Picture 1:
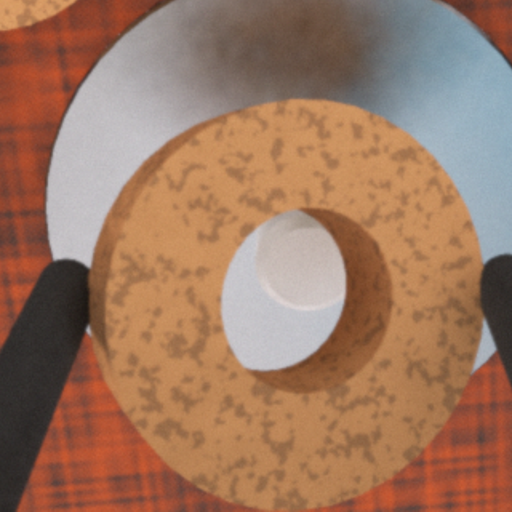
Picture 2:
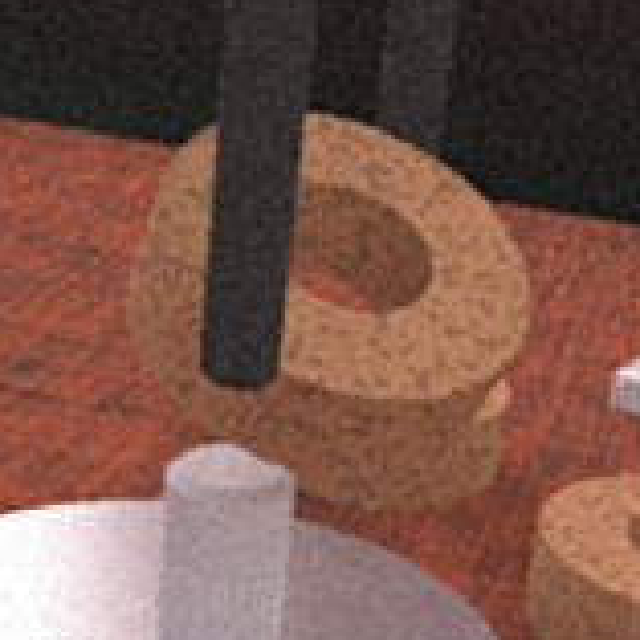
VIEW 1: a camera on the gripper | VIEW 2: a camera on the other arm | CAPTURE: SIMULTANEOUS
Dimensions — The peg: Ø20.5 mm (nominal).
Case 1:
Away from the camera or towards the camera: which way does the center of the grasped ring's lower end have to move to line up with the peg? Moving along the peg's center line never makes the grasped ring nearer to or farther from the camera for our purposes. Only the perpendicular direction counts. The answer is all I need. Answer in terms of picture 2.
Towards

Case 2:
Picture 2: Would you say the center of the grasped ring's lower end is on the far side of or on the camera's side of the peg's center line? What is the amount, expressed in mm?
Far side, 3.4 mm

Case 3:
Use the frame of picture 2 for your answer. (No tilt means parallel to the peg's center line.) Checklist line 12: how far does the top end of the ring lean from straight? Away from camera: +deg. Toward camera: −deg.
-26°

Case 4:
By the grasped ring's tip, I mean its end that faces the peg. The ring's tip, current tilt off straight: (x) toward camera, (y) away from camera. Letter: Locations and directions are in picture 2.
y

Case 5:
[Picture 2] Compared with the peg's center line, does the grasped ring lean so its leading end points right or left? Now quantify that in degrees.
Left, 13 deg

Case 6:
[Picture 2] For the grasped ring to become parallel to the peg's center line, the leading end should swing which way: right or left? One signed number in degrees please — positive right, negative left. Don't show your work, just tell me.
13
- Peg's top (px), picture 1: x=308, y=267
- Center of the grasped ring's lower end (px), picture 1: x=270, y=286
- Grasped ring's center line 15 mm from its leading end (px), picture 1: x=301, y=296
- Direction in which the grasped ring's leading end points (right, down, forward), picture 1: [-0.38, 0.10, 0.92]
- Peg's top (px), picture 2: x=231, y=466
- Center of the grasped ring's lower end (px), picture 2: x=310, y=329
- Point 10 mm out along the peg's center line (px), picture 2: x=236, y=408
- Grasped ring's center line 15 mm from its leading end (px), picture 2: x=341, y=263
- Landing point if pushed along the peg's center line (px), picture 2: x=296, y=463
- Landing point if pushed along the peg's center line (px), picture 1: x=273, y=226

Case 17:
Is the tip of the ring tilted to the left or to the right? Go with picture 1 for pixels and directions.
The tip is tilted to the left.
